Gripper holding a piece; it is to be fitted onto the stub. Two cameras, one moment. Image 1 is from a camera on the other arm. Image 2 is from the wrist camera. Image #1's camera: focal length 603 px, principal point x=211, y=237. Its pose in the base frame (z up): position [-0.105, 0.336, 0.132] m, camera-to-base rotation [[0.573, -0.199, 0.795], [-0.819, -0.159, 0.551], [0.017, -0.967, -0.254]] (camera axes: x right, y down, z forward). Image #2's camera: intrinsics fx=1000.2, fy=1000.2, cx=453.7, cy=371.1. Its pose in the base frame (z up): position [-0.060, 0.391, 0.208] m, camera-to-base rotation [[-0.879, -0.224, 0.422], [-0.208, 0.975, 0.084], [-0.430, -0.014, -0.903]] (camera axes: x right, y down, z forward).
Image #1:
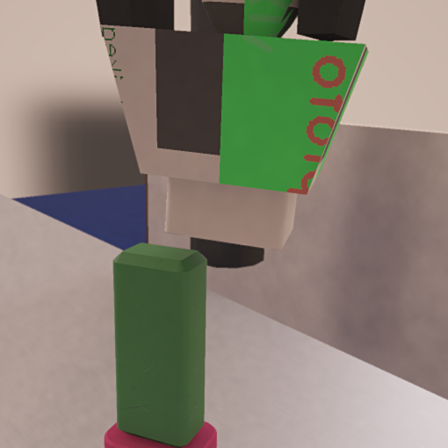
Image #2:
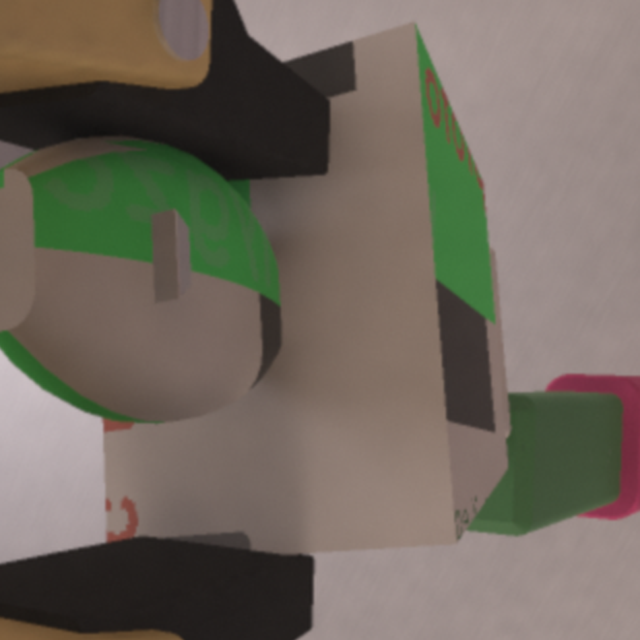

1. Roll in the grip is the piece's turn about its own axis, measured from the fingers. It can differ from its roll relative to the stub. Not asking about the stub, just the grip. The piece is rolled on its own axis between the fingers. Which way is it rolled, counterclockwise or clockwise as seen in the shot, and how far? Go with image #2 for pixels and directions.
Counterclockwise, 9°
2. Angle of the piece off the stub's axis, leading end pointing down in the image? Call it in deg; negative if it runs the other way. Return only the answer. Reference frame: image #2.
+4
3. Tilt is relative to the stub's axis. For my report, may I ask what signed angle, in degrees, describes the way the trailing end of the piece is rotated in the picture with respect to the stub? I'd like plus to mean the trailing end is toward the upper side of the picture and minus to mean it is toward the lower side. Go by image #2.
+4°
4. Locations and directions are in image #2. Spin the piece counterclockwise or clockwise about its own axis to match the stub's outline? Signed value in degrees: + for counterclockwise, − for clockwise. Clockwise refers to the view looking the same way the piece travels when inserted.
-9
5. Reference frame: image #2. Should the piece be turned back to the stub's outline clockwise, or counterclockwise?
clockwise
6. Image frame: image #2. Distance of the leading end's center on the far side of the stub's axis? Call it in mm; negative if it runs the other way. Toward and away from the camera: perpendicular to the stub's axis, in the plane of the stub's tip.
+3
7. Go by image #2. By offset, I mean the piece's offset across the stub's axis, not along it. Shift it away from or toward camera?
Toward
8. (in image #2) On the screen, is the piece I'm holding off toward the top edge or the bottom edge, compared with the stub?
top
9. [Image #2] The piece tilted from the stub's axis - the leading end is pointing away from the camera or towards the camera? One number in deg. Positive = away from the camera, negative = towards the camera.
0
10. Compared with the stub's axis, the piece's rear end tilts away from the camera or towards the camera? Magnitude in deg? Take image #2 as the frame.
0 degrees
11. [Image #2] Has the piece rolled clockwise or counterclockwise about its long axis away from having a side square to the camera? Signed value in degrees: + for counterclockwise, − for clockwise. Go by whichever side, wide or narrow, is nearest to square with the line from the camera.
+19
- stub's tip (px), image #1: x=160, y=251
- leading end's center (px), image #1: x=231, y=230
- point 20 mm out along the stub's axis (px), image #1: x=159, y=151
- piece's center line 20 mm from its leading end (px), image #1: x=240, y=128
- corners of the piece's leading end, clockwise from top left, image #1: x=162, y=233, x=188, y=213, x=293, y=228, x=281, y=251
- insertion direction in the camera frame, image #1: [-0.02, 0.97, 0.25]
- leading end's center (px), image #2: x=438, y=350
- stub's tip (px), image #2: x=484, y=464
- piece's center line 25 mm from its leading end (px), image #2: x=322, y=323
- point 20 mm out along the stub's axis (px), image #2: x=406, y=478
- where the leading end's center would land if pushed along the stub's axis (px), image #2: x=455, y=351
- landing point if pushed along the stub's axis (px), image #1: x=230, y=254
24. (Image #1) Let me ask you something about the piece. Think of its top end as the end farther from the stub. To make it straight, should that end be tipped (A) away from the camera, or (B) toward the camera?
A
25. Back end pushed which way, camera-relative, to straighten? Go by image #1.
Away from the camera.
